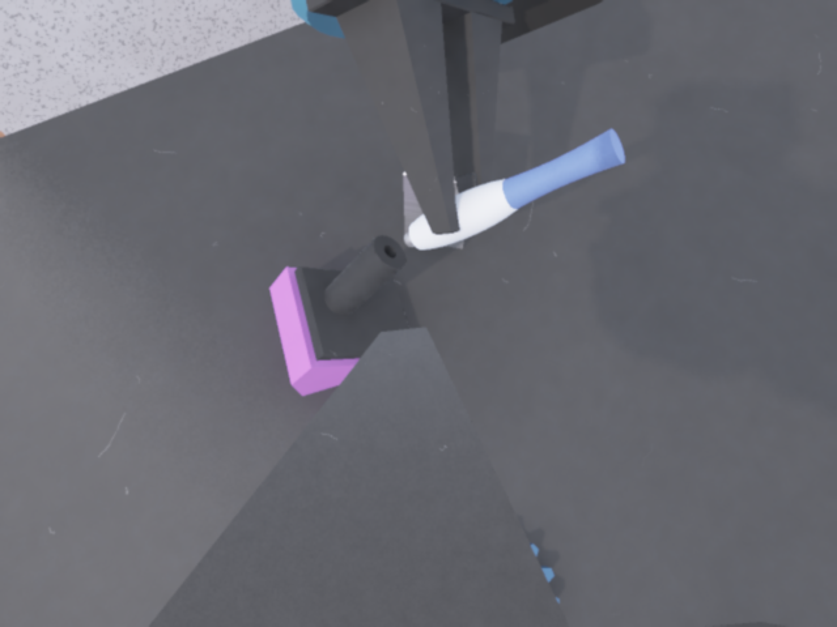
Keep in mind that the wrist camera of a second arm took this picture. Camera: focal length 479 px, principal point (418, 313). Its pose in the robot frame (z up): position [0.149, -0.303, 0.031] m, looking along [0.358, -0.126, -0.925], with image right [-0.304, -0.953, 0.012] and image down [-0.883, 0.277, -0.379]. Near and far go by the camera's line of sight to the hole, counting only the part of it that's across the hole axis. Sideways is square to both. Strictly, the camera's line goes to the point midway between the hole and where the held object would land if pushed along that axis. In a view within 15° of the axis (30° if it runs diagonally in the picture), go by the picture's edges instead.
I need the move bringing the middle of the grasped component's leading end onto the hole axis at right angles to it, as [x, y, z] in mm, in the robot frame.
[1.9, 0.8, 0.6]
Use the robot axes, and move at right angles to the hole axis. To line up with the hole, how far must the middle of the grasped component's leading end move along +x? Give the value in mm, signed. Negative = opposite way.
1.9
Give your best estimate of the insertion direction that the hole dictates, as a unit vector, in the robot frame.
[0.00, 0.62, -0.78]
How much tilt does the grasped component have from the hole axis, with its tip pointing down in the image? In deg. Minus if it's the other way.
-15
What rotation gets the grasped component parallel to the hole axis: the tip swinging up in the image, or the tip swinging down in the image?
down
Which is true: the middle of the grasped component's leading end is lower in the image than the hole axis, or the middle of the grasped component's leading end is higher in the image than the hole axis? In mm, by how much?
lower, 2.1 mm
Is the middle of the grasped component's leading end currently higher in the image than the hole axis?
no
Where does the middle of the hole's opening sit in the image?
(390, 251)
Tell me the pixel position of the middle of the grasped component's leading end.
(408, 240)
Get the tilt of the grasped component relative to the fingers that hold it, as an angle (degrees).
75°
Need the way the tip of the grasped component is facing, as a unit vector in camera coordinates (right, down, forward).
[-0.74, 0.24, 0.62]
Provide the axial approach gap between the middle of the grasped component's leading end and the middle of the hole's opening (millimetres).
10.8 mm
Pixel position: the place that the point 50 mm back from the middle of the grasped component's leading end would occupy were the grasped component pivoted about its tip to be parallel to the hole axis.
(499, 154)
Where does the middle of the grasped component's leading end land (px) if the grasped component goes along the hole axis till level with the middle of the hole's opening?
(393, 255)
